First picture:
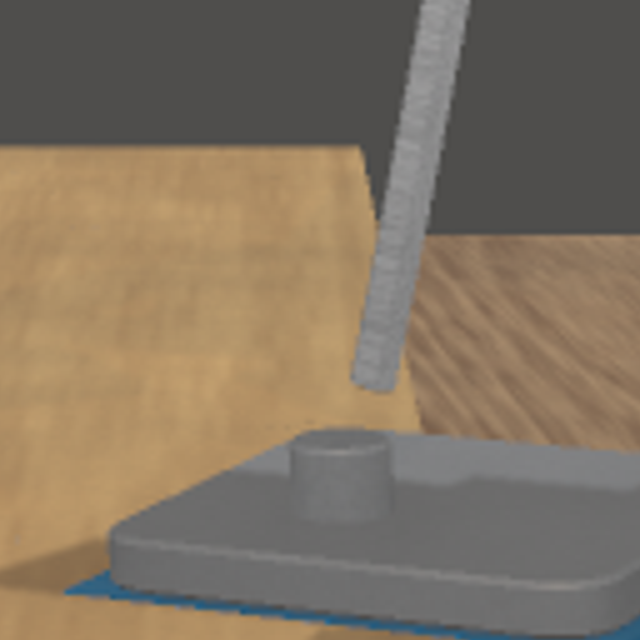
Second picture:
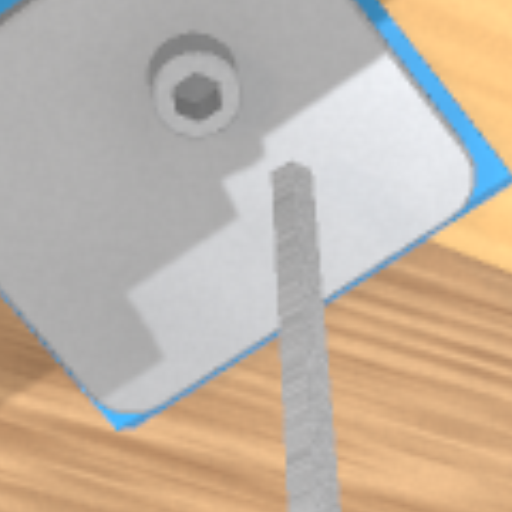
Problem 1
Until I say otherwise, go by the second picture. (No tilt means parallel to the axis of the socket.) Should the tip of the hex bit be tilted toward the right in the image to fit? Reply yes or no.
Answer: no

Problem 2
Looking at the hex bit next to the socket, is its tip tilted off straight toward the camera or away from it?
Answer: Its tip is tilted off toward the camera.

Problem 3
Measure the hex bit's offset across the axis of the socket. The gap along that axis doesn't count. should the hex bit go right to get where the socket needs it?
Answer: no

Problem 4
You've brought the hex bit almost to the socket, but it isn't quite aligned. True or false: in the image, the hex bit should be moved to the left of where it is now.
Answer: True

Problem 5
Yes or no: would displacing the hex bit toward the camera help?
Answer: Yes

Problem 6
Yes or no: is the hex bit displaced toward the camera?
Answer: No
